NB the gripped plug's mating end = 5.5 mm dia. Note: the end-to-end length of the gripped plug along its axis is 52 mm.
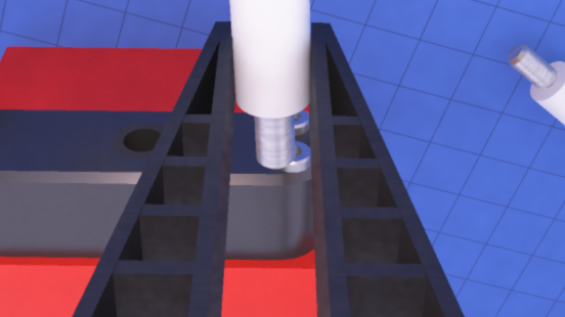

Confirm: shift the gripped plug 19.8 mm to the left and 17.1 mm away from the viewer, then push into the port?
Not yet. Swing the gripped plug's back end 2 degrees to the right, pivoting on its tip. Then make that move, and push it straight in.
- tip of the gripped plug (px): [276, 160]
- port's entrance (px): [143, 140]
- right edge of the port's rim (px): [162, 139]
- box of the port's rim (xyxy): [123, 128, 162, 152]
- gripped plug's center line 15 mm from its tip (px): [272, 71]
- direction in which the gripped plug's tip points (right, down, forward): [0.03, 0.86, 0.51]
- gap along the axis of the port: 8.1 mm
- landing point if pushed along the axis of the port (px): [275, 205]
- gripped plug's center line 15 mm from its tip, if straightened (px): [277, 71]
